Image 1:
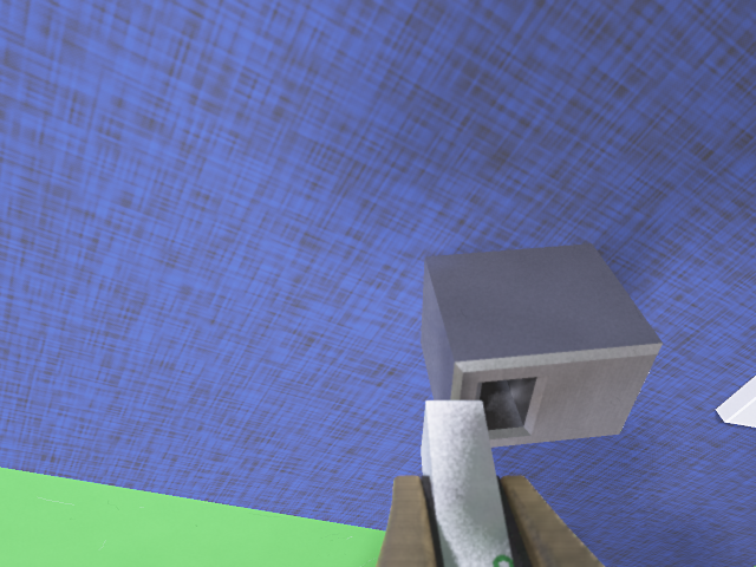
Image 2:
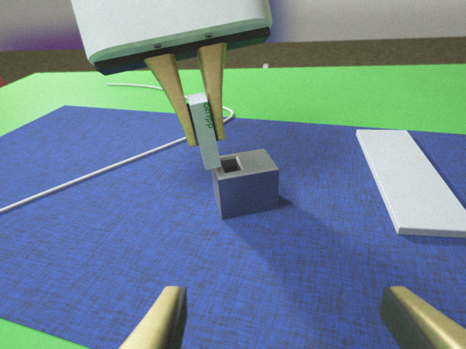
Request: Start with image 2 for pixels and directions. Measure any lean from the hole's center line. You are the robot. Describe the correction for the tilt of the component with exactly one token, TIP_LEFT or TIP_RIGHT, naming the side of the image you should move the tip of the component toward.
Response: TIP_LEFT

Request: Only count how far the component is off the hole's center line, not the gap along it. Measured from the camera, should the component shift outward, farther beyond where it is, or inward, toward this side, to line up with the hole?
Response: Outward

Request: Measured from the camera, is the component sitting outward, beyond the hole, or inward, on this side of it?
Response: Inward

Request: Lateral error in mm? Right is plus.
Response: -15 mm

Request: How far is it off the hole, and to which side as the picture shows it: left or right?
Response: 15 mm to the left
